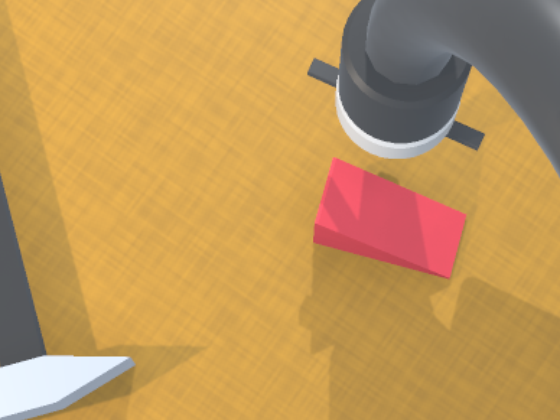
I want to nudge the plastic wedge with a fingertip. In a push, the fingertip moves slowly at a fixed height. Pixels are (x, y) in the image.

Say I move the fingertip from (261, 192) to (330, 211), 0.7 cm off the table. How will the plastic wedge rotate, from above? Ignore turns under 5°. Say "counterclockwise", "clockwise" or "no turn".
no turn
